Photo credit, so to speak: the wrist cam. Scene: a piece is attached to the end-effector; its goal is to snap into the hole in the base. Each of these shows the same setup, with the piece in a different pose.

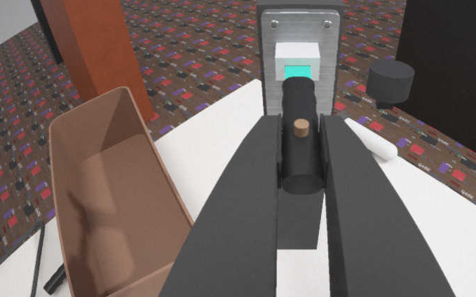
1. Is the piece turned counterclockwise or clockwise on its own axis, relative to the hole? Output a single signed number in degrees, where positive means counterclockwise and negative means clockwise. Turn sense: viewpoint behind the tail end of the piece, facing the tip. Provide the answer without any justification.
0
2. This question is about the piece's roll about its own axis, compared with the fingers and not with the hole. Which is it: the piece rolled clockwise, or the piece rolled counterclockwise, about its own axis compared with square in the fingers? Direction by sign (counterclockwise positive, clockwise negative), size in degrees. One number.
0
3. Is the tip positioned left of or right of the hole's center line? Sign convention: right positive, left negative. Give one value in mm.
0

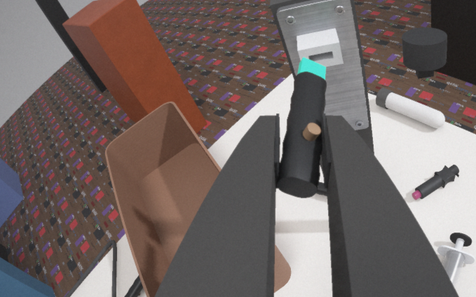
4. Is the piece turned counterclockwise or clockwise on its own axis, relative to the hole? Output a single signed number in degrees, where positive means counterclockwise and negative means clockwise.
-38
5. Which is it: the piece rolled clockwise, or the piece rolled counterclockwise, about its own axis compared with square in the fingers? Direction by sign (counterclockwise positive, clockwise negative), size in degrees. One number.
-23
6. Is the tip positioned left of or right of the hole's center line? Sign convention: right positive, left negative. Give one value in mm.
-4

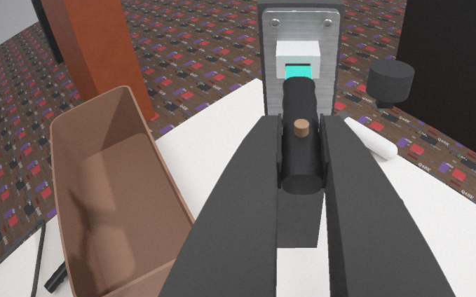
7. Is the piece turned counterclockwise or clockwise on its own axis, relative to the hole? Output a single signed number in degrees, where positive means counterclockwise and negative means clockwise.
0
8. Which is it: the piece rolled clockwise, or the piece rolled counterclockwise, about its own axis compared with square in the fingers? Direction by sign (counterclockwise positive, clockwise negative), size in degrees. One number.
0
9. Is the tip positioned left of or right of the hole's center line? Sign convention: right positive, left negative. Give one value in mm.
0

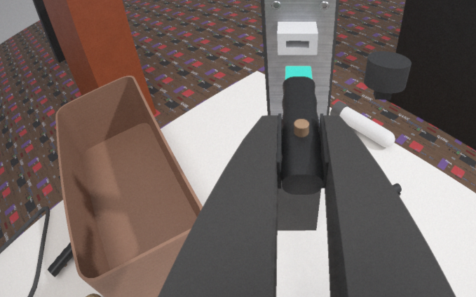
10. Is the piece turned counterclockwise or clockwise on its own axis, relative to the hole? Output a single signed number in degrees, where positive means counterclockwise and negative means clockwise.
0
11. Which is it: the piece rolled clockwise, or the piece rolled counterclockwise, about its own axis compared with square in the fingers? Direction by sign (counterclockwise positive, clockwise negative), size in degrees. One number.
0
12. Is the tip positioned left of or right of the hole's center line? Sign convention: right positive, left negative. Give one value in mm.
0

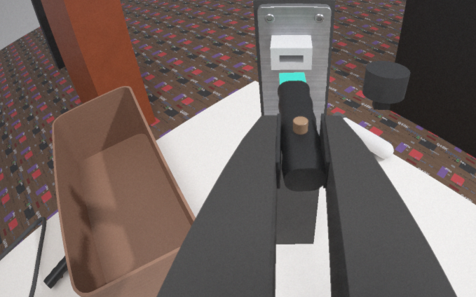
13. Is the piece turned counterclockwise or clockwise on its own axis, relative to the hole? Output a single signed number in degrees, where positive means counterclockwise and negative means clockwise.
0
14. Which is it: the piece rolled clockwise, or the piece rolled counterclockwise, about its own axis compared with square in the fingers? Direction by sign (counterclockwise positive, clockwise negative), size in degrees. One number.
0
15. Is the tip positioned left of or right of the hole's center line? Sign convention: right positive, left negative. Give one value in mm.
0

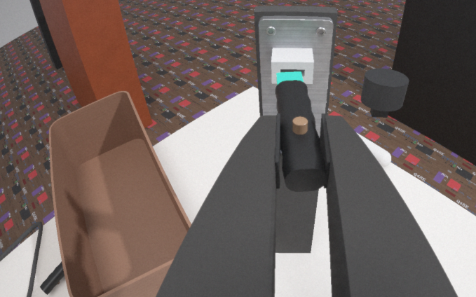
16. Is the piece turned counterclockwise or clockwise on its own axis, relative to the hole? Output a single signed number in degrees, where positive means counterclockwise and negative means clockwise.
1
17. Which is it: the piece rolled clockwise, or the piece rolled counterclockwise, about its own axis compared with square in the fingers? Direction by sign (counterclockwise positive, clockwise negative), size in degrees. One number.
0
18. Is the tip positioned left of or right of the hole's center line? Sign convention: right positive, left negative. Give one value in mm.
-2

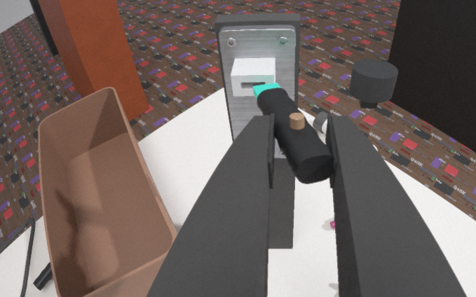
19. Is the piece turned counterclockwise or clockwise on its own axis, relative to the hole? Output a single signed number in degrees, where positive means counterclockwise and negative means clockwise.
1
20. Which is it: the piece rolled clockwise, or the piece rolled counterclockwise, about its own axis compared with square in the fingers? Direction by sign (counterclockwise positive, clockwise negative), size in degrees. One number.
2
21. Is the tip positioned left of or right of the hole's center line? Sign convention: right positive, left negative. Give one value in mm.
5

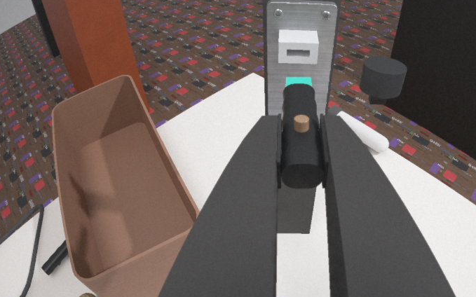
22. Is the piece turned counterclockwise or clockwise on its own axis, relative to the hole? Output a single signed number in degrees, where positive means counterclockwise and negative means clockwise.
2
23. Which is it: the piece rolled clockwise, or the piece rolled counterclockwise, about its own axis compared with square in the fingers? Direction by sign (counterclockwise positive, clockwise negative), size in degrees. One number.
0
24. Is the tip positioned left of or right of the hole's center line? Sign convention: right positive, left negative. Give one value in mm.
0
